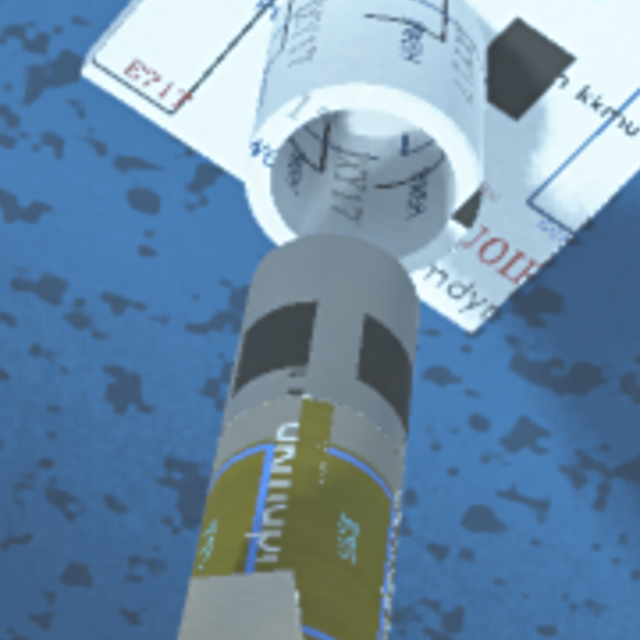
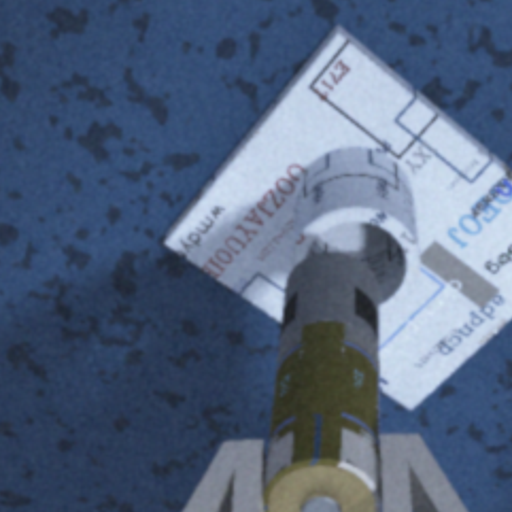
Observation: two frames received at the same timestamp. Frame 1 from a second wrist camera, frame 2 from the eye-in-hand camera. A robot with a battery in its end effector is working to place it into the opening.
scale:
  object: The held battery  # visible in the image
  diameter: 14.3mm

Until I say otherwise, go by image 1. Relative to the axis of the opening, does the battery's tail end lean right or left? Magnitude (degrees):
Left, 1 deg

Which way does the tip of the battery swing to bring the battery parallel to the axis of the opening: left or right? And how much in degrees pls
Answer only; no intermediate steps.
Left, 1 deg

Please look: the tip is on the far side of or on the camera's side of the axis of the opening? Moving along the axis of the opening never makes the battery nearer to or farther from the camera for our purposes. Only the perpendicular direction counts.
Far side

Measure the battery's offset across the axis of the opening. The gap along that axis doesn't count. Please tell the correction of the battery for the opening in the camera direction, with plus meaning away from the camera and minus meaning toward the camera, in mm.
-4.0 mm

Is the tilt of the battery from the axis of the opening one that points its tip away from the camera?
No
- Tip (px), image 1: [334, 298]
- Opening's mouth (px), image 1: [362, 186]
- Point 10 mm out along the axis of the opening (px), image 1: [355, 259]
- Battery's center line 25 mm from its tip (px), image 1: [300, 525]
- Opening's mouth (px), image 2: [355, 267]
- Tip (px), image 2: [331, 292]
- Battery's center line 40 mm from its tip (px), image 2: [324, 455]
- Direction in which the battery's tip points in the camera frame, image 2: [0.01, -0.64, 0.76]
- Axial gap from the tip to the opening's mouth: 10.4 mm
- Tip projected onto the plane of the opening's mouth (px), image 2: [332, 257]
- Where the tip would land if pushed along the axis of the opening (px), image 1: [343, 222]

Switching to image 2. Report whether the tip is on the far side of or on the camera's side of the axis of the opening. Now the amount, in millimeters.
Camera's side, 1.9 mm

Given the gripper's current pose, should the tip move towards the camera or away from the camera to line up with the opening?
Away
